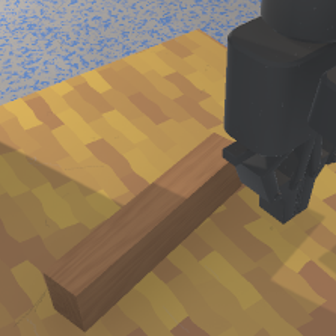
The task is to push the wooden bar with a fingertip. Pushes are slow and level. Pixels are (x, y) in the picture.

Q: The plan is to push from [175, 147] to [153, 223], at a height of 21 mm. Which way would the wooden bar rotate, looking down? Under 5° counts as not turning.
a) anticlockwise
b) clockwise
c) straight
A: b
